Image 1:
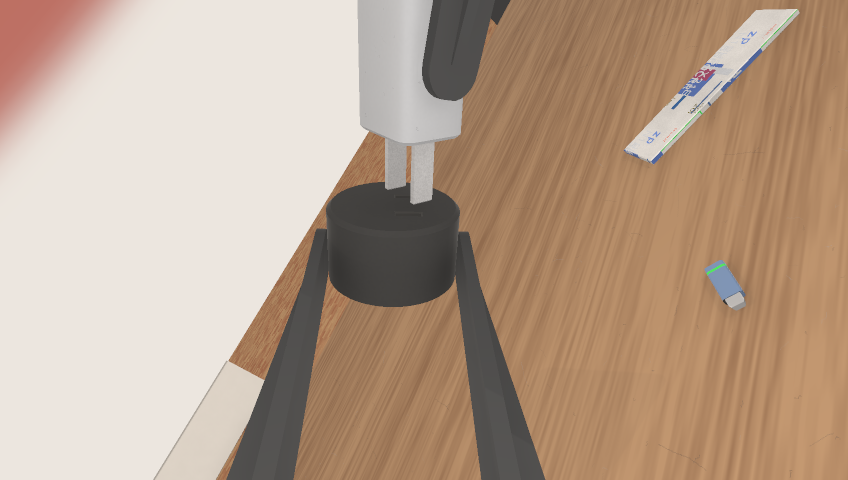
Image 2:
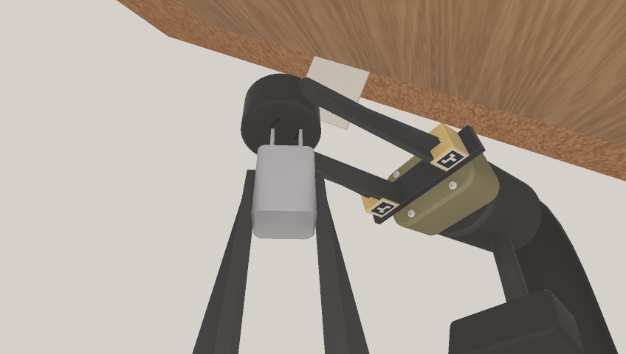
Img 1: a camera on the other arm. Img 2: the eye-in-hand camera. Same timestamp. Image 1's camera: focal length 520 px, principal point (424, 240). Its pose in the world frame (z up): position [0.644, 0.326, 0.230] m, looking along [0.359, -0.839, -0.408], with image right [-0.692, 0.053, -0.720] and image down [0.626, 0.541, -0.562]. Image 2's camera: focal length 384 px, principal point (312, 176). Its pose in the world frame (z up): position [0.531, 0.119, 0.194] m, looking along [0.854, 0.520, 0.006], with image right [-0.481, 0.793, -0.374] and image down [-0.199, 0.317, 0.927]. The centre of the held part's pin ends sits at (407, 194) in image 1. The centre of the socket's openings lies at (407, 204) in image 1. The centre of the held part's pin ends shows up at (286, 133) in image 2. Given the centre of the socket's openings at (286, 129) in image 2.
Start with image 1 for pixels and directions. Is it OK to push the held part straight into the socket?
Not yet. Twist the held part 33° clockwise, as seen from its rear end. Then slide it straight in.

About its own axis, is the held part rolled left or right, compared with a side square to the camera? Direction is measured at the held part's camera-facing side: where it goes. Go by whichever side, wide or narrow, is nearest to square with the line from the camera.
Right
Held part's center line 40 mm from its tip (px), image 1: (411, 44)
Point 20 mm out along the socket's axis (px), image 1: (410, 135)
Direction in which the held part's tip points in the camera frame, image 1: [-0.03, 0.89, 0.45]
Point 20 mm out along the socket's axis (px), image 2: (286, 158)
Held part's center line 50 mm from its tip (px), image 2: (284, 220)
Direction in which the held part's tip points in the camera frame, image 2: [-0.03, -0.73, 0.69]
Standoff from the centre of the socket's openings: 3.0 mm
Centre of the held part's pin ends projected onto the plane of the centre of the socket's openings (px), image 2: (286, 129)
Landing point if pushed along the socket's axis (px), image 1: (407, 204)
